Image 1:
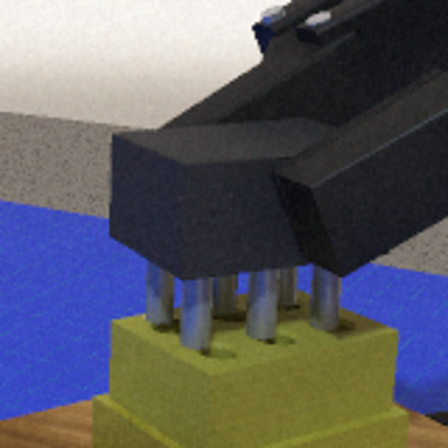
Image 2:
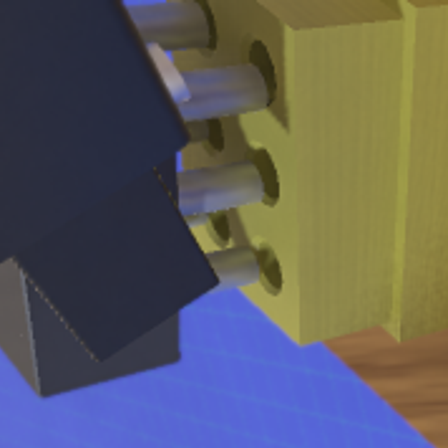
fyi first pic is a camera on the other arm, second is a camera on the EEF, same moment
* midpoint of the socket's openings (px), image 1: [253, 325]
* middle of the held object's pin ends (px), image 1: [240, 322]
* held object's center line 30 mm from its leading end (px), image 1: [250, 145]
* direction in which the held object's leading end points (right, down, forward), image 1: [0.01, 0.96, 0.27]
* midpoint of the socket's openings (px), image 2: [234, 149]
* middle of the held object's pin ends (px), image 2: [225, 150]
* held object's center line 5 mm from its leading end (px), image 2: [187, 156]
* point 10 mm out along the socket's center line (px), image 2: [156, 162]
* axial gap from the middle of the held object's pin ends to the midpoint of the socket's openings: 0 mm
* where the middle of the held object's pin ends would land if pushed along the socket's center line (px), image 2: [226, 150]
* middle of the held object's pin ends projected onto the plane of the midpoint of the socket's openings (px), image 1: [240, 322]
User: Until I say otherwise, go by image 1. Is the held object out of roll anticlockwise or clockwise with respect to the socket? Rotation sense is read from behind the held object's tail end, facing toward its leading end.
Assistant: clockwise
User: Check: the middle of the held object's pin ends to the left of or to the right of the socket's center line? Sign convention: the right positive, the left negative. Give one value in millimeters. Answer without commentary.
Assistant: -2
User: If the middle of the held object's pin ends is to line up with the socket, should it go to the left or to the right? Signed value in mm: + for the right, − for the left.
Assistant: +2
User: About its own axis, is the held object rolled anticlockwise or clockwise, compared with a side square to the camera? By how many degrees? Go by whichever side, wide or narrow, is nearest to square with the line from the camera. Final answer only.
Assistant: anticlockwise, 32.6 degrees
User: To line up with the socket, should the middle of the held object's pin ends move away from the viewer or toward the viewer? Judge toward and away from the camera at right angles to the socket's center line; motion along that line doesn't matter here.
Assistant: toward
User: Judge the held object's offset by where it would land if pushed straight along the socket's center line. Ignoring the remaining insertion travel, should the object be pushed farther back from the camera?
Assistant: No.
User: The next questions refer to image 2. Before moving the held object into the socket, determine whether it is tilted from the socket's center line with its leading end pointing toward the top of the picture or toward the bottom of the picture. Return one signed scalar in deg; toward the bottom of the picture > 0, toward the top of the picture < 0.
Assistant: 0.0
